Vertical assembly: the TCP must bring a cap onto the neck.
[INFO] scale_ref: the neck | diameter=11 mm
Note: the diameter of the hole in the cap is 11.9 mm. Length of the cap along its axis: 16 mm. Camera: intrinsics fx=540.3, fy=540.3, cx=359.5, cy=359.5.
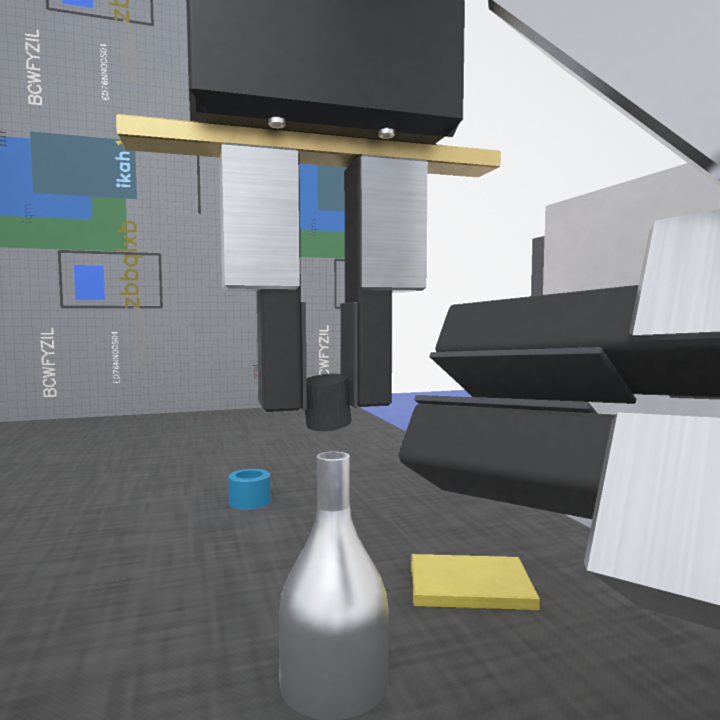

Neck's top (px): [333, 455]
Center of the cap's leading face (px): [329, 423]
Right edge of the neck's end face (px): [349, 455]
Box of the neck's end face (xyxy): [316, 451, 349, 460]
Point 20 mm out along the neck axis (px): [332, 395]
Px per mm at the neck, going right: 3.0
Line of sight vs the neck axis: 75.2°
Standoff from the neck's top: 10 mm
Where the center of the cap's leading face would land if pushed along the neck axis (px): [329, 450]

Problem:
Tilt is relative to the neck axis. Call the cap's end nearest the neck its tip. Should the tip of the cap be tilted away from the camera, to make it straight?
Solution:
No

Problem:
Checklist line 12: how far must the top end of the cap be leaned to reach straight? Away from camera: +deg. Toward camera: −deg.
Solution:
8.0°

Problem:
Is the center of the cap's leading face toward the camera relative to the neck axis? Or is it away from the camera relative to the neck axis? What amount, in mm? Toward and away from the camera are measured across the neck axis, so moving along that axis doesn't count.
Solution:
Away, 7 mm

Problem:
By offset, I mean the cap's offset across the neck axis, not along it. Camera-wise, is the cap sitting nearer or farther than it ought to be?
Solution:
farther

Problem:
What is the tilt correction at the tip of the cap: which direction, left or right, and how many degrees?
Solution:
Left, 5.7°

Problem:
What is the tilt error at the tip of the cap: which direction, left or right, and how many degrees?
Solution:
Right, 5.7°
